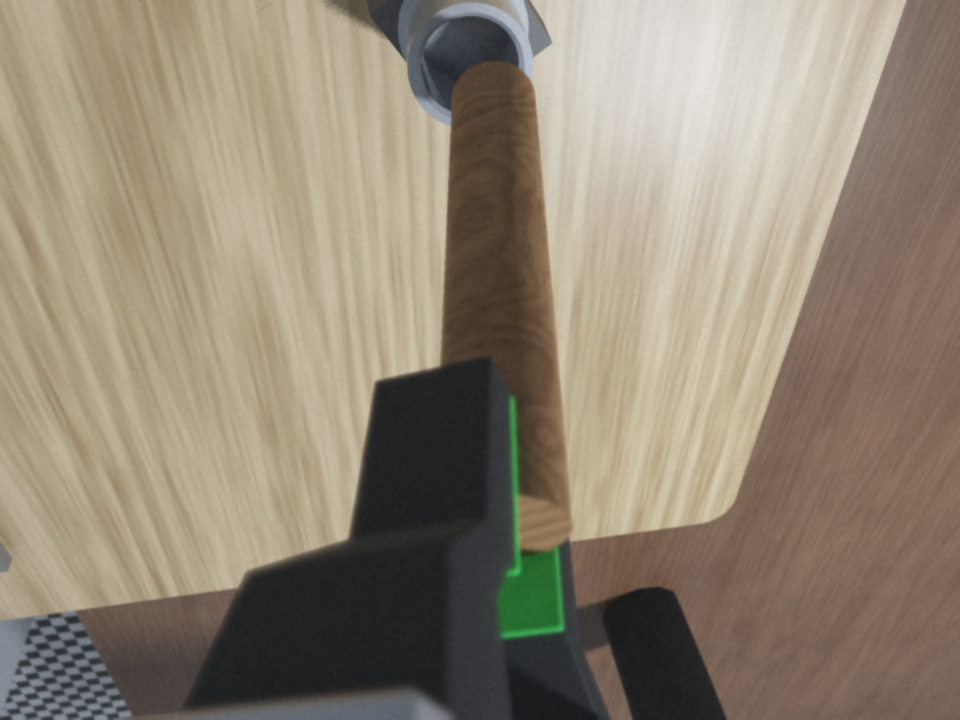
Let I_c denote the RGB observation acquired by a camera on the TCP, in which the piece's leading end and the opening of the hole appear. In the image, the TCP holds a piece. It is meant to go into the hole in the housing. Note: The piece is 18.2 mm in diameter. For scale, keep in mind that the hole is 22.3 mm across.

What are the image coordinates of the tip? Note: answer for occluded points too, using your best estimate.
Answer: [493, 100]
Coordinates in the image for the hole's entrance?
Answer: [470, 69]
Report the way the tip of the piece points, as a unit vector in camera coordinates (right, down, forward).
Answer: [0.00, -0.78, 0.63]
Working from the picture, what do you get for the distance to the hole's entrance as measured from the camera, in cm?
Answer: 17.8 cm
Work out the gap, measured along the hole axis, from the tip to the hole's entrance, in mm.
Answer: 11
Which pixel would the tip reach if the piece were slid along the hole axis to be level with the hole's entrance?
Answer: [489, 80]
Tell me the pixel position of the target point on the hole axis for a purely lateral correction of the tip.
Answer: [474, 89]
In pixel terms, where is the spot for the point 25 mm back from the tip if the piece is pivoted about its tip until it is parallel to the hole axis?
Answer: [506, 155]
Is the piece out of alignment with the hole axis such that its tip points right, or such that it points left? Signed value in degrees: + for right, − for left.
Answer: 6
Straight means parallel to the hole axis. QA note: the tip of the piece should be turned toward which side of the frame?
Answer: Left
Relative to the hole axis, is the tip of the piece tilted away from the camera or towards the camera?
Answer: Towards
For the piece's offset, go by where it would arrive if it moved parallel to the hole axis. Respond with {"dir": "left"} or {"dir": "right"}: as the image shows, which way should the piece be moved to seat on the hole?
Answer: {"dir": "left"}
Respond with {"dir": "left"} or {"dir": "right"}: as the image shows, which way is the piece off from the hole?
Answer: {"dir": "right"}
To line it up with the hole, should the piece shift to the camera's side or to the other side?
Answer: the camera's side
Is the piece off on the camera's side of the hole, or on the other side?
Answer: the other side
